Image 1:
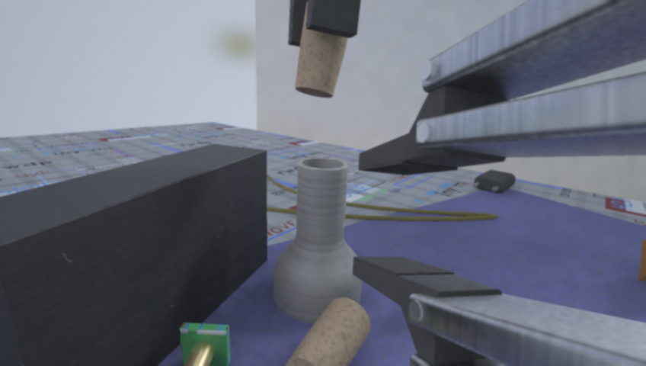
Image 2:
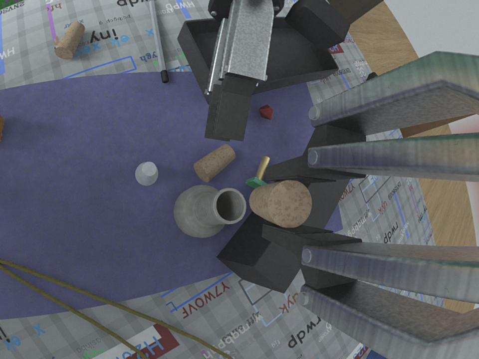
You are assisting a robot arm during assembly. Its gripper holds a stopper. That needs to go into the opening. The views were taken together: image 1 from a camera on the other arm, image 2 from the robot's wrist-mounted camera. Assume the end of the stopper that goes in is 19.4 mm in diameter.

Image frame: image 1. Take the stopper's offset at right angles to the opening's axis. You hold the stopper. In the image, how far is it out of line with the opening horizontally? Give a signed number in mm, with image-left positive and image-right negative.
+5 mm
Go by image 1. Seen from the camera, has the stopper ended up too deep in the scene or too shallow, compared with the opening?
Too shallow
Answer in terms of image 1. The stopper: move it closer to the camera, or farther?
Farther
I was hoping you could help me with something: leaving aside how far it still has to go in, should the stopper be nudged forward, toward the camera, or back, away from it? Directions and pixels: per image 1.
back
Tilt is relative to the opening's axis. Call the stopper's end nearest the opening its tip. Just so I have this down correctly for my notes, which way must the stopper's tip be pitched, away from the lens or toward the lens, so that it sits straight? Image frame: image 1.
Away
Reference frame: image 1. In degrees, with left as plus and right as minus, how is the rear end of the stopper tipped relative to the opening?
-9°
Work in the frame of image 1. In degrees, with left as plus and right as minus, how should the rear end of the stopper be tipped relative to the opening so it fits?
+9°
